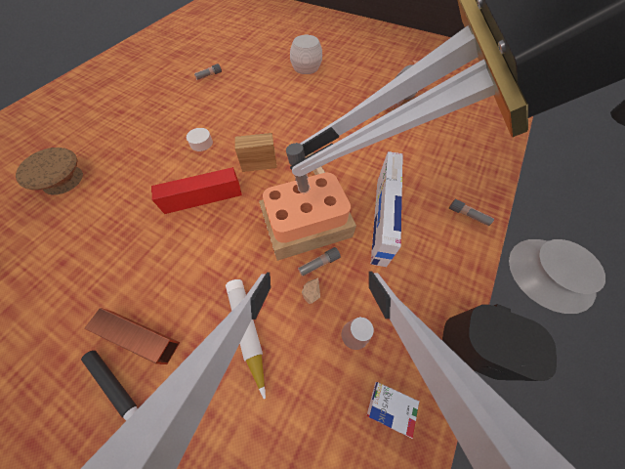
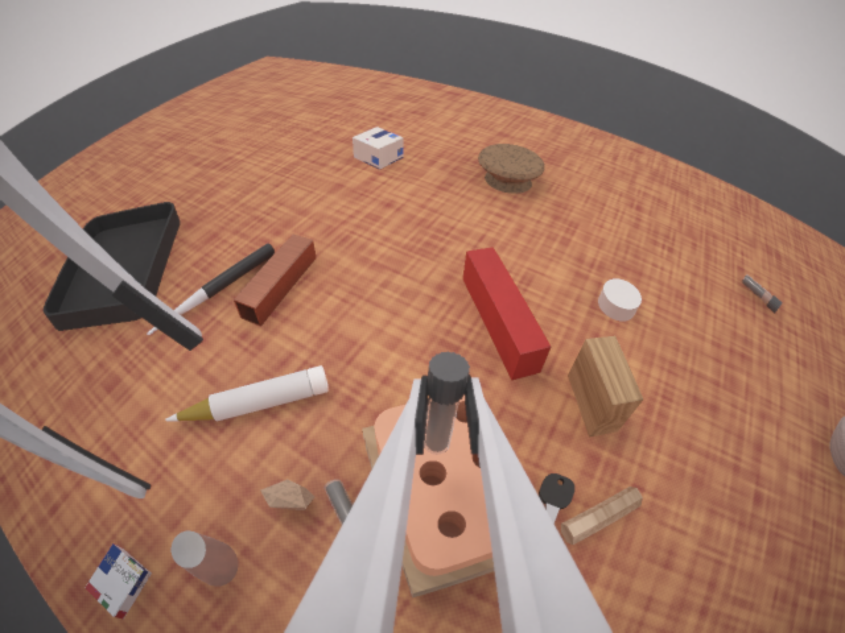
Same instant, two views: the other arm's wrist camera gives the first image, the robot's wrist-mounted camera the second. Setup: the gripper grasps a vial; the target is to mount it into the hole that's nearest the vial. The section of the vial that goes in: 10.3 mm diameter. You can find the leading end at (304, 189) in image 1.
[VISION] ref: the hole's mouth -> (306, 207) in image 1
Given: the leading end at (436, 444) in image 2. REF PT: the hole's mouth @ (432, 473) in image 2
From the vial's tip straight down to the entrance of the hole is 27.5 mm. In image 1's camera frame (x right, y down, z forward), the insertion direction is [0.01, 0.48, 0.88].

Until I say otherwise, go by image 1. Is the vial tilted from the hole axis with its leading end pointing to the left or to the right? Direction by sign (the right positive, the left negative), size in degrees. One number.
8

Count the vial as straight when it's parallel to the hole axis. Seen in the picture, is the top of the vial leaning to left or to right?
left

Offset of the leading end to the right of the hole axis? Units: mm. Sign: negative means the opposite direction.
-1.5

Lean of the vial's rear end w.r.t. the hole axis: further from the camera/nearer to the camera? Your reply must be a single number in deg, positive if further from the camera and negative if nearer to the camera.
2

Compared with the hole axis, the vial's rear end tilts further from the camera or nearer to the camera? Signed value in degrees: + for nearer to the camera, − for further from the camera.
-2
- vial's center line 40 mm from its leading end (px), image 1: (295, 153)
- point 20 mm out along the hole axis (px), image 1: (306, 194)
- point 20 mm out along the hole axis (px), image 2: (435, 455)
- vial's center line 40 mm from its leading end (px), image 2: (447, 376)
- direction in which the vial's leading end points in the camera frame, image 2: [-0.07, 0.76, 0.65]
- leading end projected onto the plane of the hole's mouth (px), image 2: (432, 469)
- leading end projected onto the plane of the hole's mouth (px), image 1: (304, 207)
